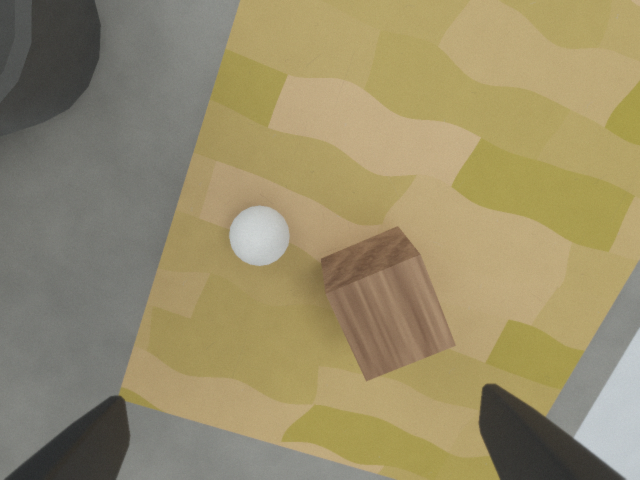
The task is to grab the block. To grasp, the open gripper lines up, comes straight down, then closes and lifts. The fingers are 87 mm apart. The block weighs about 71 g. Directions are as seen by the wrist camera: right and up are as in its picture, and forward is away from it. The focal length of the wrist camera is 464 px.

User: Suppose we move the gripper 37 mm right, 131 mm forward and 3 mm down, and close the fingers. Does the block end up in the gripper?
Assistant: Yes.

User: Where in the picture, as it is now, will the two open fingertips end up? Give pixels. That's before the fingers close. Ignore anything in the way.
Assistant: (300, 328) and (464, 323)

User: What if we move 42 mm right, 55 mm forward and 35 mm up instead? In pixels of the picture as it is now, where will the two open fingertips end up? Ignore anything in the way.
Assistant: (307, 262) and (543, 257)

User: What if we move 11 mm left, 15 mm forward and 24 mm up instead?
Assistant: (110, 309) and (421, 301)

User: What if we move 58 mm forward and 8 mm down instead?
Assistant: (192, 378) and (427, 371)
